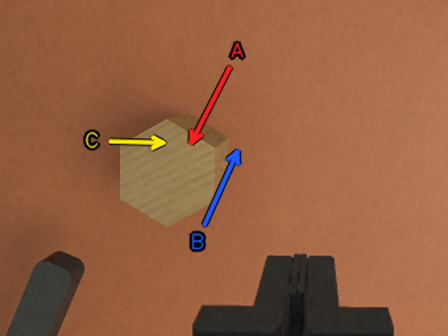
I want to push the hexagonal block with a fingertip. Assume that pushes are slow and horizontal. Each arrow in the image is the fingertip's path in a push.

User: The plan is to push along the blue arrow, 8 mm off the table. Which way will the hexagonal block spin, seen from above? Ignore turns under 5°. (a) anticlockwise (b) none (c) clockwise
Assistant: a
